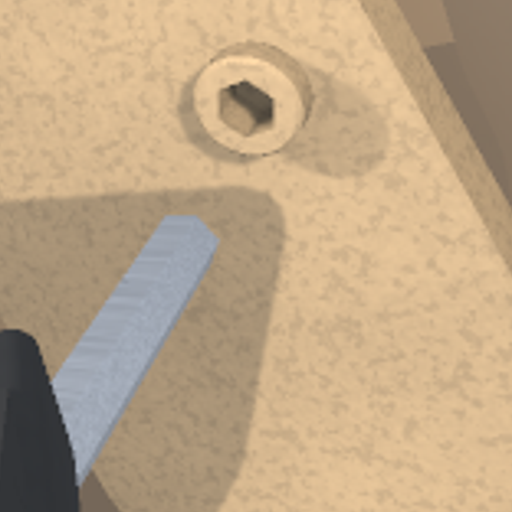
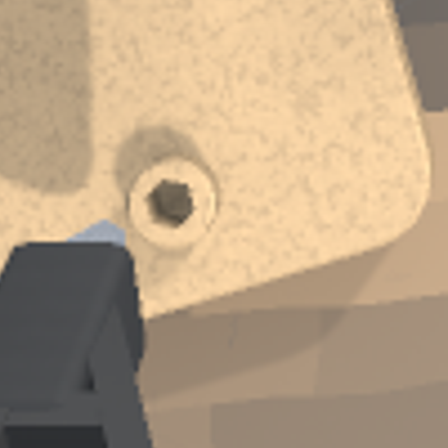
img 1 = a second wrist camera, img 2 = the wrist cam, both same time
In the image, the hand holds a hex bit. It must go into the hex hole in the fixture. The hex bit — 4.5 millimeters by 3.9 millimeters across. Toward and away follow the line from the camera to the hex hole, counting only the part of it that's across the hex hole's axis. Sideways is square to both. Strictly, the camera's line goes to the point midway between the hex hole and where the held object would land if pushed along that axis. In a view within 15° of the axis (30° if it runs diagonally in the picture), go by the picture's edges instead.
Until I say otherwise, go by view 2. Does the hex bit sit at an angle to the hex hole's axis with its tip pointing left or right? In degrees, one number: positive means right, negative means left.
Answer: 1
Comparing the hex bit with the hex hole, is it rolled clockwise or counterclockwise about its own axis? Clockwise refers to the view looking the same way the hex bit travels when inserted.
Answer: Clockwise
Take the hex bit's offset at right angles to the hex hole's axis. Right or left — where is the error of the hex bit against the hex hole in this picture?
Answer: Left
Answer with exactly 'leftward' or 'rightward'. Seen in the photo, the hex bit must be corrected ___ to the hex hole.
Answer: rightward
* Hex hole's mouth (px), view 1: (245, 109)
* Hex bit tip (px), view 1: (189, 237)
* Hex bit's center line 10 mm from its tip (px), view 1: (132, 327)
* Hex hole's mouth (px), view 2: (169, 204)
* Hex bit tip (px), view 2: (104, 243)
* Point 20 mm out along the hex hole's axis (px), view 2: (115, 248)
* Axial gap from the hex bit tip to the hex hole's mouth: 16.4 mm
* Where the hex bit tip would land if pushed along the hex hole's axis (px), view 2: (149, 207)
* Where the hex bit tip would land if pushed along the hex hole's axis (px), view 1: (255, 131)
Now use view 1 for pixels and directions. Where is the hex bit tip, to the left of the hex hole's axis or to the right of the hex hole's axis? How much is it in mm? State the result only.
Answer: 1.6 mm right
